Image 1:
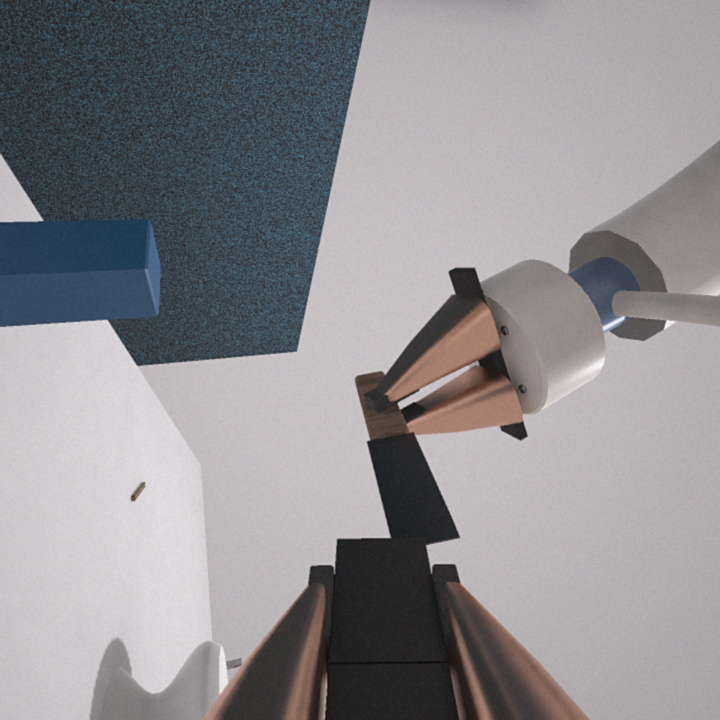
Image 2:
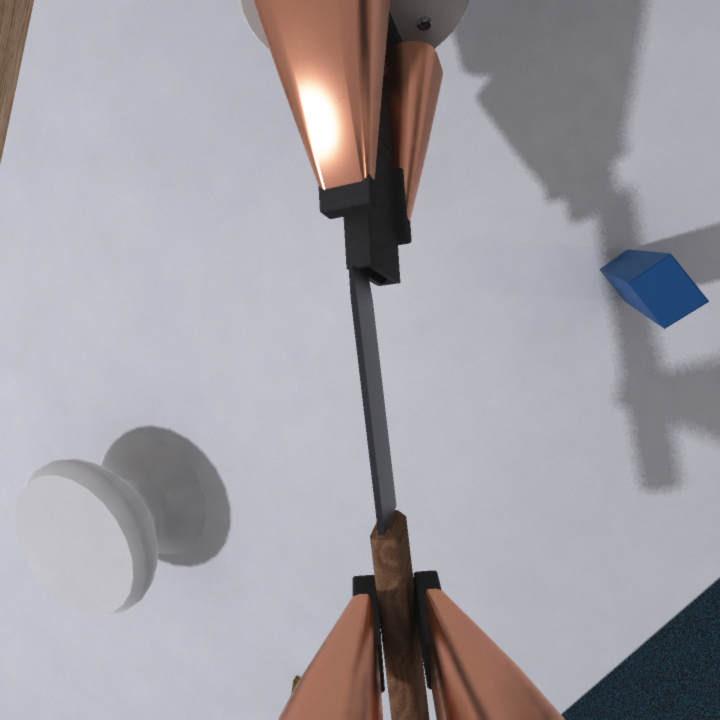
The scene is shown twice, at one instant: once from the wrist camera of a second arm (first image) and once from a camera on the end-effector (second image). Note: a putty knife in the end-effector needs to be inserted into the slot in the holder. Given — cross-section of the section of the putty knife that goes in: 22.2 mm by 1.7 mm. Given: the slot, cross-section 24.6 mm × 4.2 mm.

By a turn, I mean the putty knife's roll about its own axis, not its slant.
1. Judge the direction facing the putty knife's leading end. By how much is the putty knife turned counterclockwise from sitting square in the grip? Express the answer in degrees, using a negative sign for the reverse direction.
-12

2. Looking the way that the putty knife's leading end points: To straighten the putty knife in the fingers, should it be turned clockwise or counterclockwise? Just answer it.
Clockwise

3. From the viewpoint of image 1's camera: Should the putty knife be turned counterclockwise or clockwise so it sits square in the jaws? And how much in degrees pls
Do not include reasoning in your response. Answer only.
Counterclockwise, 12°

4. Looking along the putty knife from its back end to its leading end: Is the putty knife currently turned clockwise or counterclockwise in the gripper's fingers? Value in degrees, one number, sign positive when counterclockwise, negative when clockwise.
12
